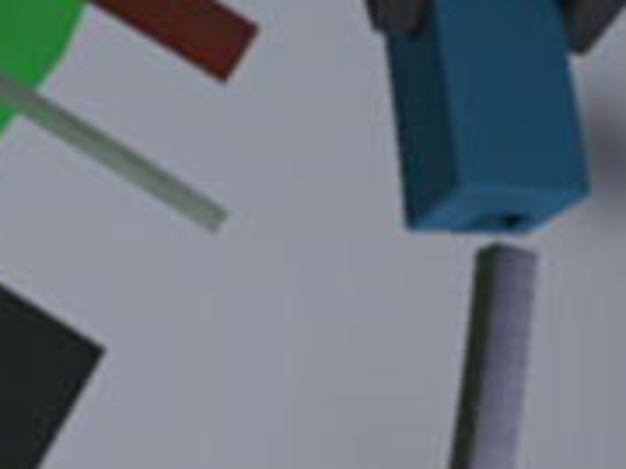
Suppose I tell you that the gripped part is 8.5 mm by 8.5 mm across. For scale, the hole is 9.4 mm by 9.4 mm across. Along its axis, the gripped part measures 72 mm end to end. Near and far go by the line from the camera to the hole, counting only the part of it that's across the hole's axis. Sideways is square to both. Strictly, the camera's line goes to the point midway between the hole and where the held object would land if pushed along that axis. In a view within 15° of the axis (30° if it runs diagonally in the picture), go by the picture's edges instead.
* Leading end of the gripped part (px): [506, 250]
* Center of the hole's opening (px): [497, 222]
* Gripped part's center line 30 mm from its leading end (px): [485, 430]
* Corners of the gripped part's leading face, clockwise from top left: [473, 250], [495, 240], [540, 251], [517, 260]
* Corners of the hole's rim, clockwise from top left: [462, 228], [484, 212], [533, 215], [509, 231]
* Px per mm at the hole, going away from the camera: 1.6
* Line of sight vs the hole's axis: 74.4°
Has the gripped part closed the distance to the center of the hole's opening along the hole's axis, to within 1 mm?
No
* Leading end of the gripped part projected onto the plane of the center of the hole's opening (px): [503, 220]
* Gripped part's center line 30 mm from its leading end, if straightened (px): [519, 432]
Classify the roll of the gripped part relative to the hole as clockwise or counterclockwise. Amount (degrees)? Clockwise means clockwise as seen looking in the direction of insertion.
Hard to tell from this view: probably between 10.0° clockwise and 23.0° counterclockwise. A closer look or another angle would help.
